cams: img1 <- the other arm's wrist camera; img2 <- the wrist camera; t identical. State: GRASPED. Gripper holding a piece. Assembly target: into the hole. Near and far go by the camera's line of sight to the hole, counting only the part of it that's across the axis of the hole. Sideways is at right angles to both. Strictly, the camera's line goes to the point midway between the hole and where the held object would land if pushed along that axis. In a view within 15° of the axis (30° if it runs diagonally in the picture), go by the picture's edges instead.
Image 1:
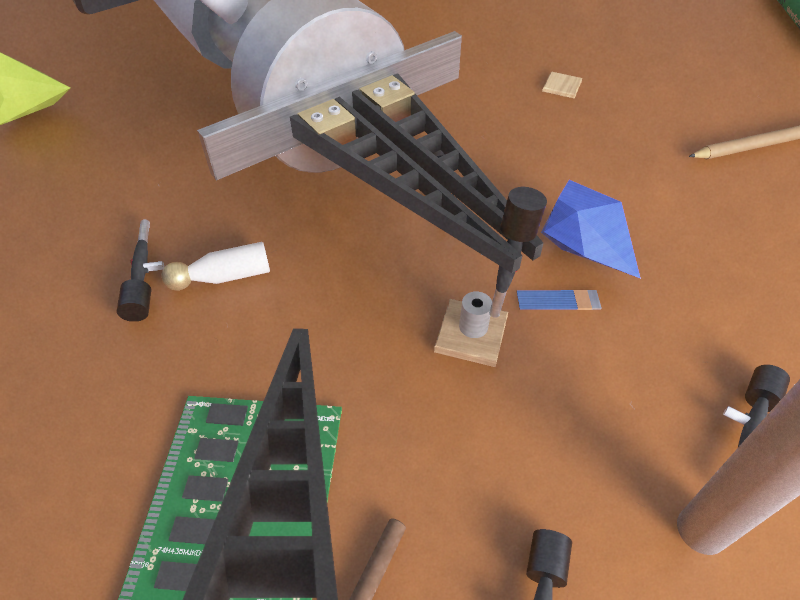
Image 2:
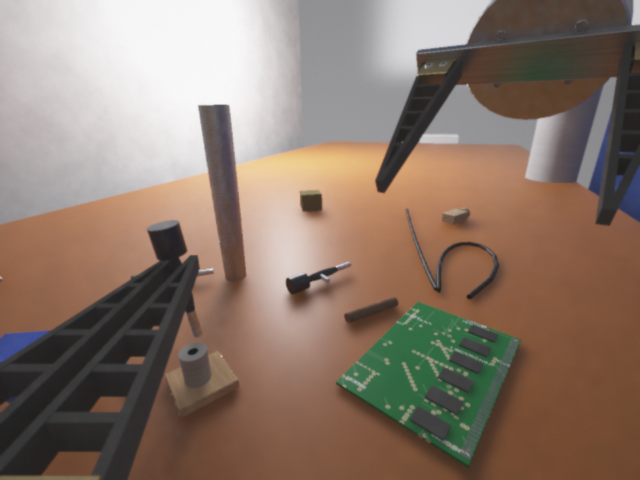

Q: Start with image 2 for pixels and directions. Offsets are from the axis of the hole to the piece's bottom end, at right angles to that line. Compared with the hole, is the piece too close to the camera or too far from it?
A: Too far
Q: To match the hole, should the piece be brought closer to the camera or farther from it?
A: Closer
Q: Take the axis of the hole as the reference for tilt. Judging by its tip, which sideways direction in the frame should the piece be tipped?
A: Left
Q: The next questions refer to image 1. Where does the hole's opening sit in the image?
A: [477, 303]
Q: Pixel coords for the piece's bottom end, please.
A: [494, 313]
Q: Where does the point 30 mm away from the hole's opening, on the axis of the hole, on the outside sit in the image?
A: [486, 248]
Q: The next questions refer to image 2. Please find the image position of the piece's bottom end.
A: [198, 334]
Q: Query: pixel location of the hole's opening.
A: [192, 351]
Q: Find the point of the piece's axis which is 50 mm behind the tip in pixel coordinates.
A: [166, 234]
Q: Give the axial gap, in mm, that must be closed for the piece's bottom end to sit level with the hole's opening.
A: 2.0 mm
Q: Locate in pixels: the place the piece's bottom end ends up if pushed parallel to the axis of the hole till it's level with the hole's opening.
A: [198, 338]
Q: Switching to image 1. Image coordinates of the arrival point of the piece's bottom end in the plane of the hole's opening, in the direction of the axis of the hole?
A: [493, 317]
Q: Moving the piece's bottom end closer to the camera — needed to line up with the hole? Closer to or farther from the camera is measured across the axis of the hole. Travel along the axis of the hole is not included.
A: no
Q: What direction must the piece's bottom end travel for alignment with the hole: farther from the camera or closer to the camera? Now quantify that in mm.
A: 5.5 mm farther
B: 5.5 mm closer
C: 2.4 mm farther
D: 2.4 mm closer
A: A
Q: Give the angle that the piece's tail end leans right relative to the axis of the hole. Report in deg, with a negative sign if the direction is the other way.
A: 3
